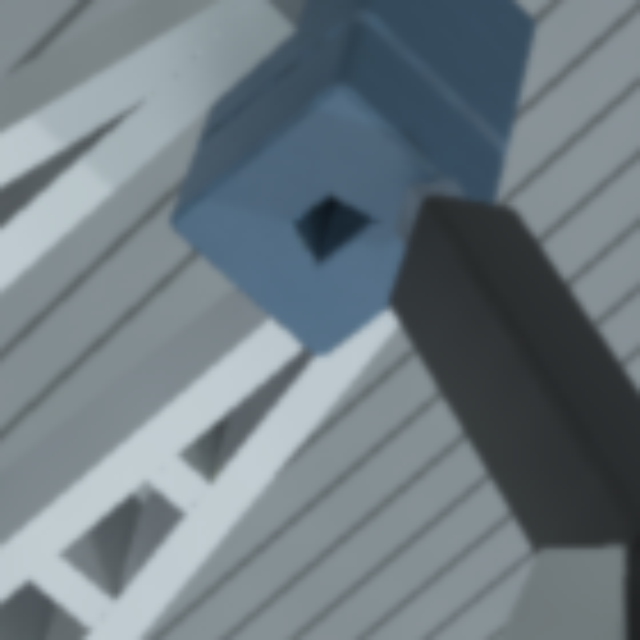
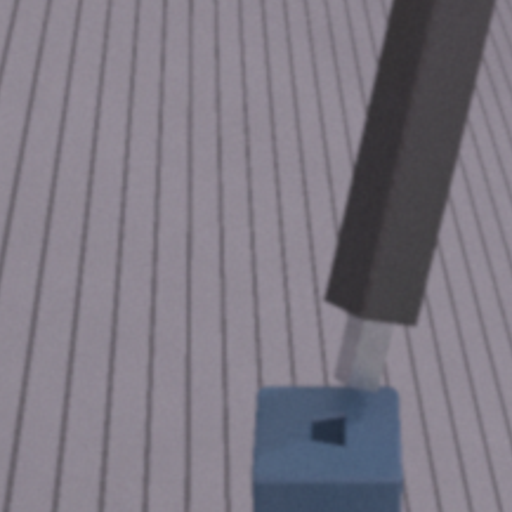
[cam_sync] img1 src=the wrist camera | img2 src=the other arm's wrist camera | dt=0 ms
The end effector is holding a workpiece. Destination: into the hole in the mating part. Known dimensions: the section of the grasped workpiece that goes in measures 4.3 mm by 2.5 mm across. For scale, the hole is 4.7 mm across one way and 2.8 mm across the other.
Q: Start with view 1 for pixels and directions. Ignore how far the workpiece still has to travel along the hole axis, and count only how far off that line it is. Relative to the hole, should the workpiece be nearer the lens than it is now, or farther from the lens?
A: Farther

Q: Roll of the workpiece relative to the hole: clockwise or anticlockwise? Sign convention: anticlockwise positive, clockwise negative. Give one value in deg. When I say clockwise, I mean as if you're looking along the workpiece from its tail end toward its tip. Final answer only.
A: 27

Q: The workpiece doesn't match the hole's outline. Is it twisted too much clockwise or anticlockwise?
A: anticlockwise

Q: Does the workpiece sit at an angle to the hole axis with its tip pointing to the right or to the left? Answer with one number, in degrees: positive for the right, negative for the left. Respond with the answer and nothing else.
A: -22

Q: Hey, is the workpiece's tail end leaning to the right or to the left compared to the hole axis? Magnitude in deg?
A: 22 degrees right

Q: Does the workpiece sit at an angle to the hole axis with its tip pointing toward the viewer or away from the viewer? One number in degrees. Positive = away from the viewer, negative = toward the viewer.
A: 11

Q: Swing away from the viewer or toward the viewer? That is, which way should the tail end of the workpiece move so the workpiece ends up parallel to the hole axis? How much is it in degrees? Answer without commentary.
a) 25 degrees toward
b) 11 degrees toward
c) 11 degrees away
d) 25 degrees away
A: c

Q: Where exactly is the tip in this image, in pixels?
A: [421, 209]

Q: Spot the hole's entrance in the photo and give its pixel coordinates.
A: [328, 227]

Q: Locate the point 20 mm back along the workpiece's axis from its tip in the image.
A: [532, 384]

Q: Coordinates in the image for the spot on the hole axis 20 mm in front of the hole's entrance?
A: [266, 437]

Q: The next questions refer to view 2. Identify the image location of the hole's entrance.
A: [327, 429]

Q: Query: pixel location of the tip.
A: [353, 384]

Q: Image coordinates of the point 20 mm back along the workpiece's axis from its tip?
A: [408, 150]

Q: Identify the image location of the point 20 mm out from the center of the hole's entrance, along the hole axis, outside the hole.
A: [326, 210]

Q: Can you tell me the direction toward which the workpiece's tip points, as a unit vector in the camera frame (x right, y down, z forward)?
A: [-0.22, 0.94, 0.26]

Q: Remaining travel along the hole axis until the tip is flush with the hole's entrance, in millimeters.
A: 1 mm

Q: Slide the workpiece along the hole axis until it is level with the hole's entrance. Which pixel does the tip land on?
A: [353, 394]

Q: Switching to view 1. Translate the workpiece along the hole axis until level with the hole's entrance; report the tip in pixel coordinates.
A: [424, 199]
